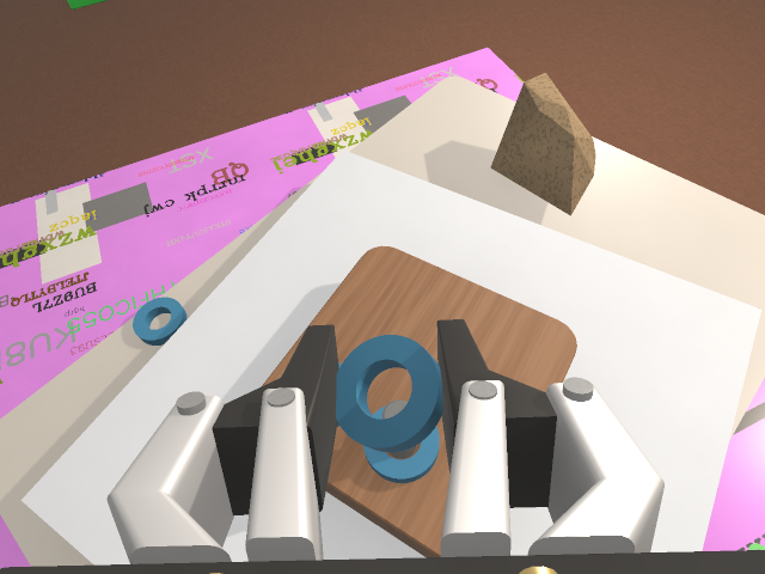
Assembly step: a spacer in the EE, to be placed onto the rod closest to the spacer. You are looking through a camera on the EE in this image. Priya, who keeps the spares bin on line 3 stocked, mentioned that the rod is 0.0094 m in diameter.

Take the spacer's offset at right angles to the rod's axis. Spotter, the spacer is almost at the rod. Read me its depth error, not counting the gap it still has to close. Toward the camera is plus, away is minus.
+7 mm
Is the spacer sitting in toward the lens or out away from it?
in
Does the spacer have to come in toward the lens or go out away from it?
out
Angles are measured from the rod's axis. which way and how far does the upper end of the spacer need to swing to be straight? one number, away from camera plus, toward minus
+5°
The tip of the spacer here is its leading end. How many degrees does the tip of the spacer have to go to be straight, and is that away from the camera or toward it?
5°, toward the camera
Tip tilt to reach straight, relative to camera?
5° toward the camera.
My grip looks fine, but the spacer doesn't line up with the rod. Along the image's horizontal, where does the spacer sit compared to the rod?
To the left of it.
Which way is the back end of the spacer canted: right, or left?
It's canted left.
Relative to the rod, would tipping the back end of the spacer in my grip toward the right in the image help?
Yes
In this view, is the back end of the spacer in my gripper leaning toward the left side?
Yes
